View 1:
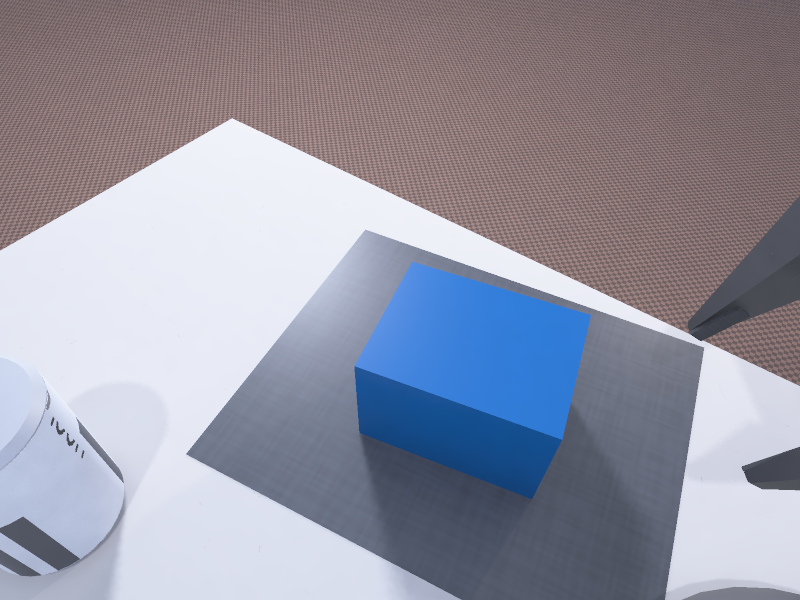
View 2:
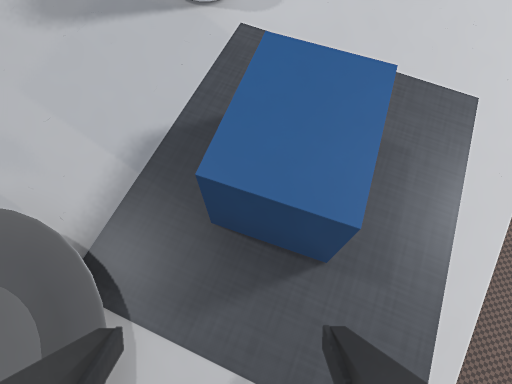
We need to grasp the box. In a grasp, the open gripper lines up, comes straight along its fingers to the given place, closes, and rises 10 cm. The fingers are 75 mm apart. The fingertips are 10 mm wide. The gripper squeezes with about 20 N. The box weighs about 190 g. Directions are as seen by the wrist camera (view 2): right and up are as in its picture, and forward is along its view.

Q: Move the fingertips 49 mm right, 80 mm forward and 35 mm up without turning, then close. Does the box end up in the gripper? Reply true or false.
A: false
